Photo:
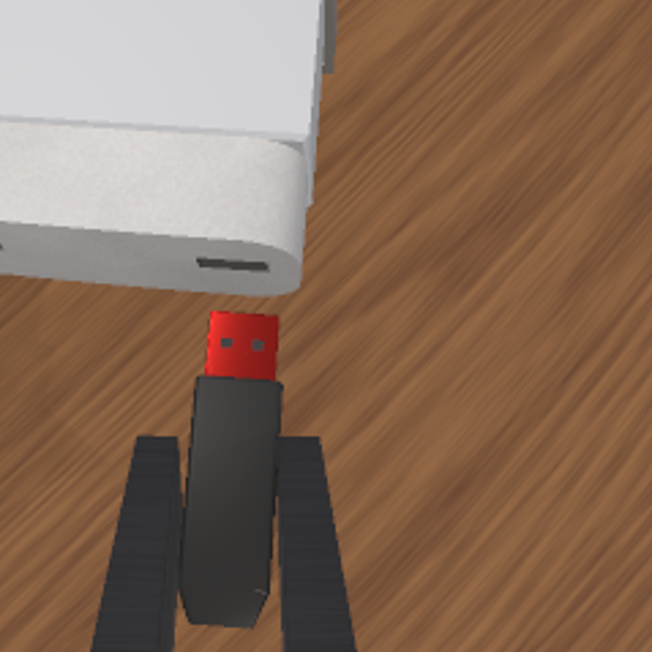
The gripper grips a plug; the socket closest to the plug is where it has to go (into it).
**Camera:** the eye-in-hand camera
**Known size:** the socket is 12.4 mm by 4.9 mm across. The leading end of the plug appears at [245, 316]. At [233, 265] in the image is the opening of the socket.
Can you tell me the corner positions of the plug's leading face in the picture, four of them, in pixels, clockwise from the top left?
[210, 309], [280, 315], [279, 322], [211, 317]
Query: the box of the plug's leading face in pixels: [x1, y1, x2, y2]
[210, 309, 280, 322]
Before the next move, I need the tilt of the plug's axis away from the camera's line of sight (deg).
73 degrees
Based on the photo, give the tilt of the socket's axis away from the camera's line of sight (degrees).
71 degrees
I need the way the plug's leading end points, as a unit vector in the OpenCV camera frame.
[0.06, -0.86, 0.50]
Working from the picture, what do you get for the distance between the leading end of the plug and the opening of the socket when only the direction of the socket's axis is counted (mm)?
7.7 mm
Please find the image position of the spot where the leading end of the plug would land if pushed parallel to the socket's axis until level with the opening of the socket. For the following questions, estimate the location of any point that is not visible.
[249, 274]
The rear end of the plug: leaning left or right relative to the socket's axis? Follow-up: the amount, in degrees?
right, 1 degree
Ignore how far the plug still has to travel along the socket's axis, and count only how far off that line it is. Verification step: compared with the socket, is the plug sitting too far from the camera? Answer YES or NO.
YES
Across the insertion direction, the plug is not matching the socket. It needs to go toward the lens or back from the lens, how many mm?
Toward the lens, 4.2 mm.
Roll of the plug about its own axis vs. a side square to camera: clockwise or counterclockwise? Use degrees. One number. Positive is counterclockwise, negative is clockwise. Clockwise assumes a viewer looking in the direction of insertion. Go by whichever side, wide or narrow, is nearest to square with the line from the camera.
2
